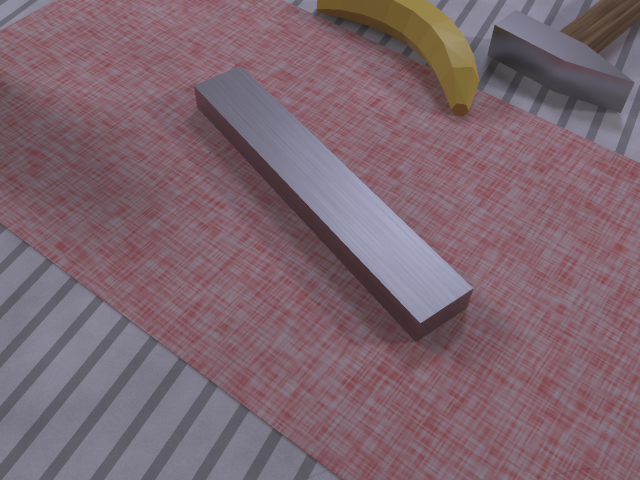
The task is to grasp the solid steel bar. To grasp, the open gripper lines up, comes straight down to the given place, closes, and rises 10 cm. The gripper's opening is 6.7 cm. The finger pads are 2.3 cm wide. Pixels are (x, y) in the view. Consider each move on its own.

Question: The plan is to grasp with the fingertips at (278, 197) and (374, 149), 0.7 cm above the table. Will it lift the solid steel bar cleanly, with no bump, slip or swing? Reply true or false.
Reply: true

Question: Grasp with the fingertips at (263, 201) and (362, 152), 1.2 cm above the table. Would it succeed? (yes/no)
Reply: yes

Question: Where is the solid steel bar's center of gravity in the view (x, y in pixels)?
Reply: (316, 185)

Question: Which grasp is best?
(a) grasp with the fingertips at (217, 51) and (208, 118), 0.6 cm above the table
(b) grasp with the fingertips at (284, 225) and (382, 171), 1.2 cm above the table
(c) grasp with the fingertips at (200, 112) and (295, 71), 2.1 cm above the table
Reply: (b)

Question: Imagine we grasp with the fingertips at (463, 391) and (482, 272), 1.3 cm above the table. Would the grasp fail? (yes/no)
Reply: yes

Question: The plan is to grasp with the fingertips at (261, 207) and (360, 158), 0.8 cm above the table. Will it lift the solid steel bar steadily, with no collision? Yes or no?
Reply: Yes

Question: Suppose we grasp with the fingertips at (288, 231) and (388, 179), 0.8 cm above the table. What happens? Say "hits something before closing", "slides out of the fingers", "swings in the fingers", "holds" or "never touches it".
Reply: holds

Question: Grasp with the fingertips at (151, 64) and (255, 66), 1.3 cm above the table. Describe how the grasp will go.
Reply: A finger catches its edge, and pushes it aside.

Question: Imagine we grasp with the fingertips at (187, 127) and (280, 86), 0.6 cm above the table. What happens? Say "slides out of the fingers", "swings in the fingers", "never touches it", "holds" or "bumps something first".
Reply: swings in the fingers

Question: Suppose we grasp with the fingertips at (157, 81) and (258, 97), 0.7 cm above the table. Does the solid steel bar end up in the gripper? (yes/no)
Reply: no
